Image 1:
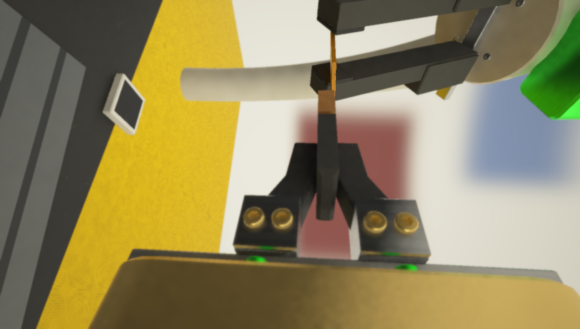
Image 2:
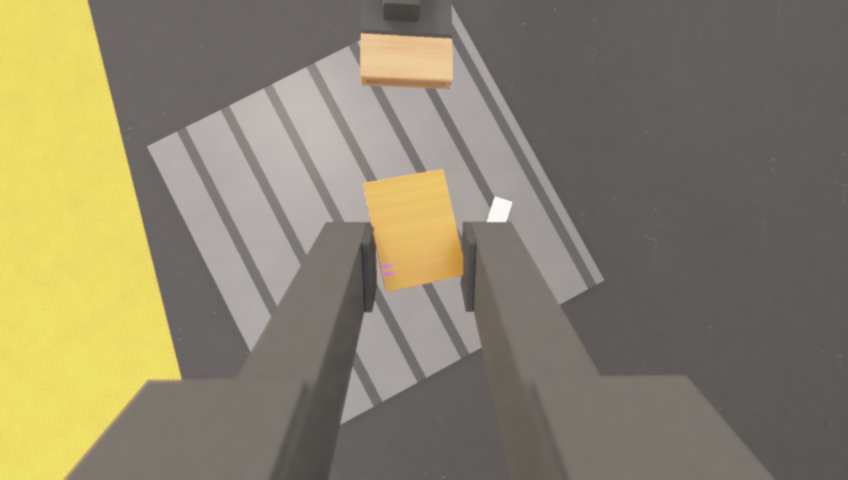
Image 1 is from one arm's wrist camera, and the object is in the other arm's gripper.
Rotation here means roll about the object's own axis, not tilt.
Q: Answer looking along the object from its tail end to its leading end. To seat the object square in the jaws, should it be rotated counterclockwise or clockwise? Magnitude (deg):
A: counterclockwise, 8.4°

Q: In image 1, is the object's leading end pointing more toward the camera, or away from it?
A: toward

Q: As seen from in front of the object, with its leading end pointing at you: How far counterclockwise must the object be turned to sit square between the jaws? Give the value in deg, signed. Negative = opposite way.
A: -8.4

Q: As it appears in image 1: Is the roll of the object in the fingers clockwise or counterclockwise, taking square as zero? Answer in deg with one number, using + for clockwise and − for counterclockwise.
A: -8.4
